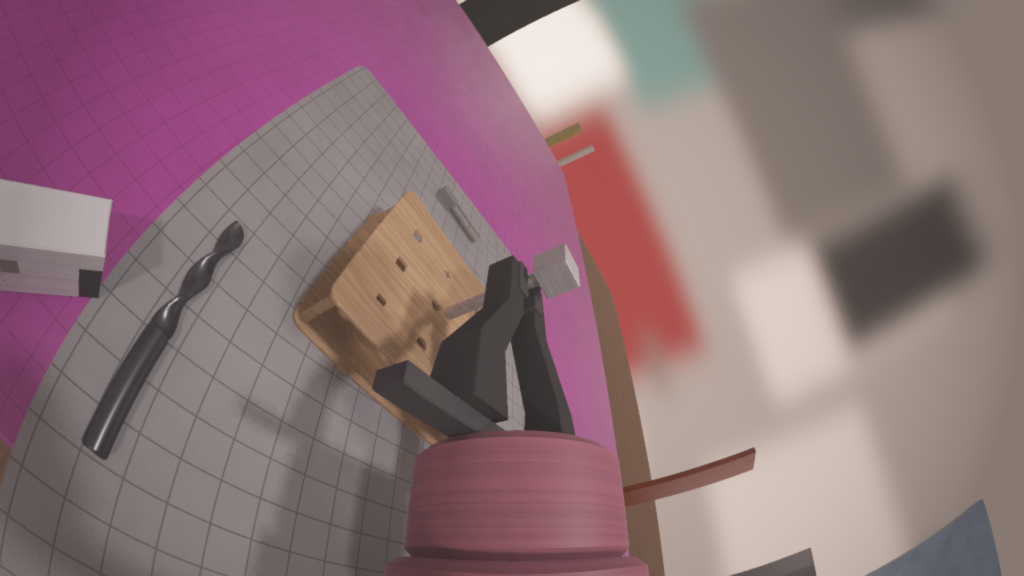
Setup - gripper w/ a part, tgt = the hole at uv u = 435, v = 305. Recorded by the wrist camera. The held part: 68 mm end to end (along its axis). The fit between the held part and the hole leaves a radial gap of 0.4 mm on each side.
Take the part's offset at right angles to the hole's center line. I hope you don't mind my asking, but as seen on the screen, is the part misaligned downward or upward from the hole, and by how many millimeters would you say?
Downward, 7 mm
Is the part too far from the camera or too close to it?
Too close to the camera, by 17 mm.
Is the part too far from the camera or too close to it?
Too close to the camera, by 17 mm.
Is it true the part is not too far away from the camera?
Yes
